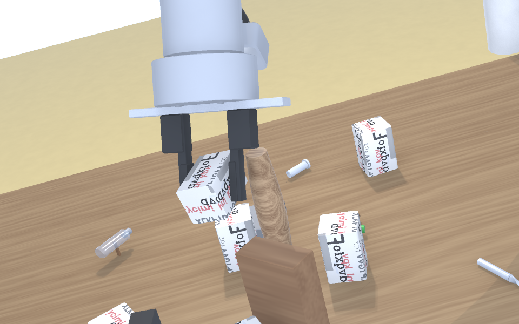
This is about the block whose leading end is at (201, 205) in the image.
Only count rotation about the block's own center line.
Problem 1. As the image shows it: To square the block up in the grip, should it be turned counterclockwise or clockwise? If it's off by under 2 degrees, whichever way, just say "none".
Clockwise
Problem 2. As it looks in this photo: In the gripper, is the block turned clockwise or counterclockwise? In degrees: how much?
Counterclockwise, 9.1 degrees
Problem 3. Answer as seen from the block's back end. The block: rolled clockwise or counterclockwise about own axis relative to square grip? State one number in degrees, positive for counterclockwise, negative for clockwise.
-9.1
